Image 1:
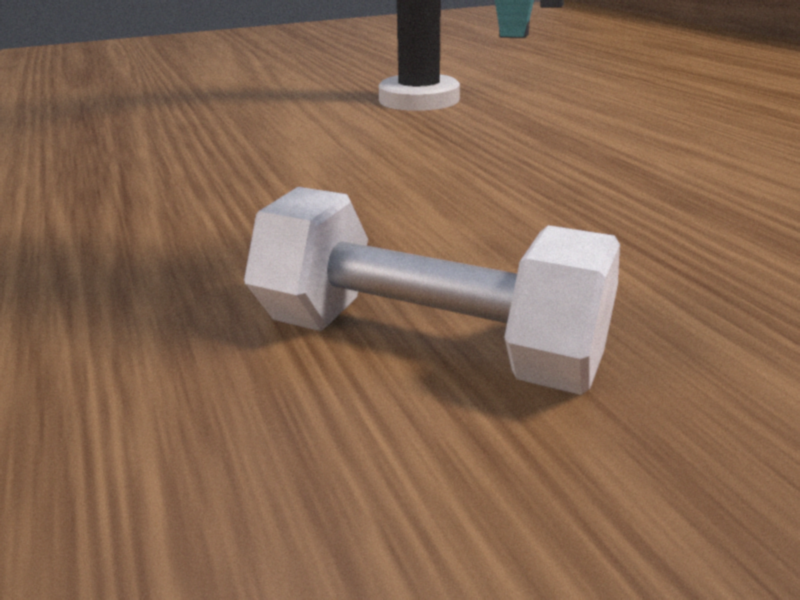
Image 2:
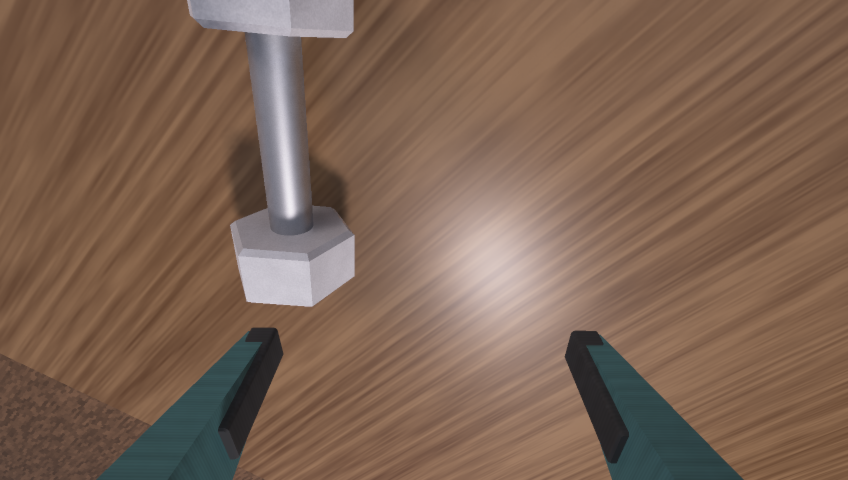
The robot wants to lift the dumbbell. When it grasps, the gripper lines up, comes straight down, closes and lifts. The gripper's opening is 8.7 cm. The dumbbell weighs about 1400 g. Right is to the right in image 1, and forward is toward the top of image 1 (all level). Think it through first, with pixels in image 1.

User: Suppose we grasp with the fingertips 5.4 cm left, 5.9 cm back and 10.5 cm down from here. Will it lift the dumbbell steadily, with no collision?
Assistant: Open fingertips: (398, 315) and (454, 235)
Their height above the table: 3.7 cm
Way in: clear.
The fingers overlap it by 0.6 cm from their tips.
They meet a corner or a slope.
That's too steep for friction to hold.
Answer: No
